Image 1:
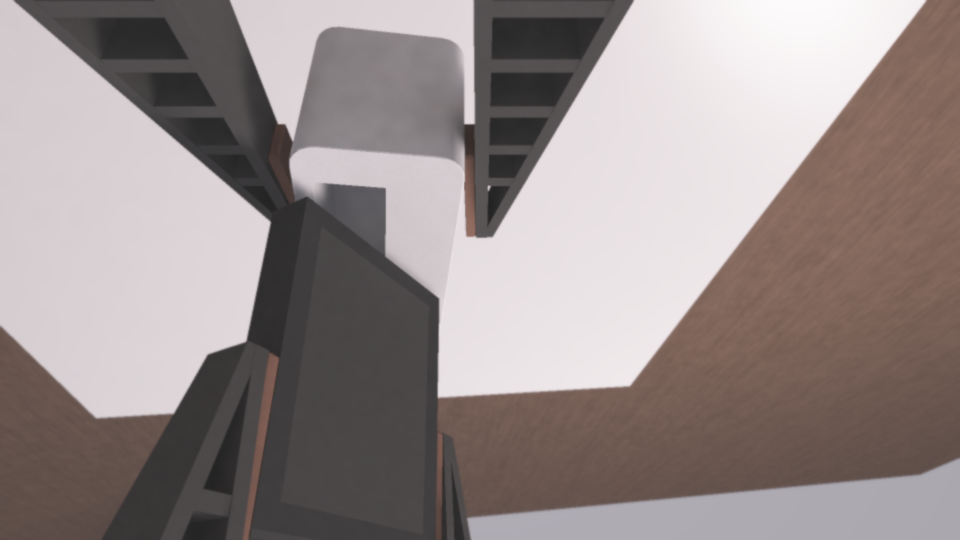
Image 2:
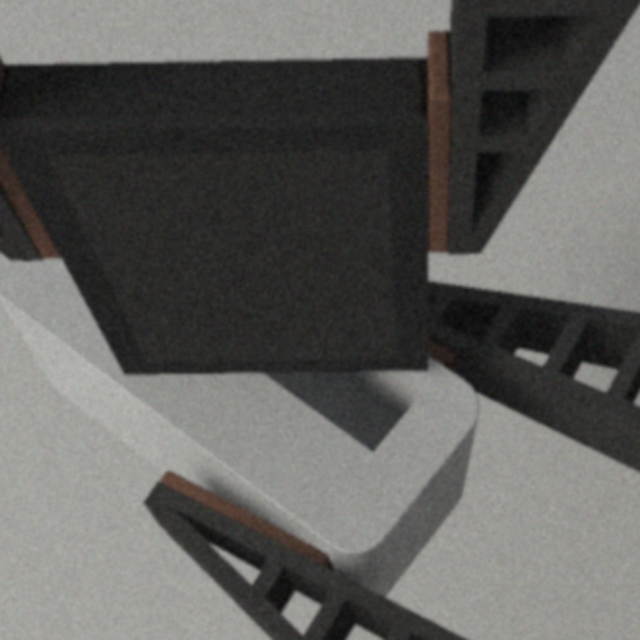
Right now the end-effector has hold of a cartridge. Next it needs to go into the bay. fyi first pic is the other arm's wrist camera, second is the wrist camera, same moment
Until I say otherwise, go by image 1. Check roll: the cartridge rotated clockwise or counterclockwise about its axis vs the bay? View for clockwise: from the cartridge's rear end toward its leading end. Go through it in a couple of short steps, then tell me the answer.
Across its leading end, its midline runs from (353, 261) to (379, 251)
Matched to the bay, that would run from (349, 255) to (382, 257)
So it's rolled about 37° counterclockwise
Answer: Counterclockwise

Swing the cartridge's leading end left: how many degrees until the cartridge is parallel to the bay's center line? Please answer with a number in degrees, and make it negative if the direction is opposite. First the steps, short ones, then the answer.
Leading end at (366, 256)
50 mm back along its center line: (342, 502)
If it were straight, that would be at (338, 499)
The difference has a component of 4.5 px right
At about 6.08 px/mm, that's 4.5 / 6.08 = 0.7 mm
Its rear end leans asin(0.7 / 50) = 1° that way, so its leading end points left
Answer: -1

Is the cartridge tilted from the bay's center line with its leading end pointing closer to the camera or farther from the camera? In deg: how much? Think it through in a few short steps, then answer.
If it were straight, the cartridge would be seen about 54° from end-on
It's seen about 57° from end-on
Its rear end leans 57 - 54 = 3° farther from the camera, so its leading end points closer to the camera
Answer: Closer, 3 degrees

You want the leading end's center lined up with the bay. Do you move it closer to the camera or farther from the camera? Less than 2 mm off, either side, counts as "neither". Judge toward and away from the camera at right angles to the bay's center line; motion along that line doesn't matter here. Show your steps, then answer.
Image 1: leading end at (366, 256), bay at (354, 261)
Image 2: leading end at (278, 349), bay at (271, 325)
Let g be the gap along the axis, d the offset away from image 1's camera, and s the offset to the right in image 1
s ≈ 2.4 mm
In image 1 it looks -1.4 mm out along the axis: 0.82 g + 0.58 d - 0.01 s = -1.4
In image 2 it looks 0.4 mm across the axis (right is positive): -0.58 d - 0.81 s = 0.4
Solving: g = 1.2 mm, d = -4.0 mm
Answer: Farther

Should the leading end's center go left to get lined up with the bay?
Yes

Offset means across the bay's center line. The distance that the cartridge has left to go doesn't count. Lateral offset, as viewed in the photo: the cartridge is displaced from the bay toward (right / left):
Right
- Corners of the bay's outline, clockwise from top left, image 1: (311, 182), (386, 187), (385, 319), (330, 316)
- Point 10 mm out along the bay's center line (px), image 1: (349, 300)
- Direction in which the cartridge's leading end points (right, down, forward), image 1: [-0.02, -0.85, 0.53]
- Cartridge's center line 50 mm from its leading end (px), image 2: (224, 138)
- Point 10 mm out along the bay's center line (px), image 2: (265, 292)
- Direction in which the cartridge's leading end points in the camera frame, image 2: [0.02, 0.43, 0.90]
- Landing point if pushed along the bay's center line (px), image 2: (278, 352)
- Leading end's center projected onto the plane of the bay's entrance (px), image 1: (366, 252)

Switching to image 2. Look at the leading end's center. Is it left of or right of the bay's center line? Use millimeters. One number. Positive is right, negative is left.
0.4

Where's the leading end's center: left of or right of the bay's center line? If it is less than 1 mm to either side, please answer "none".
none
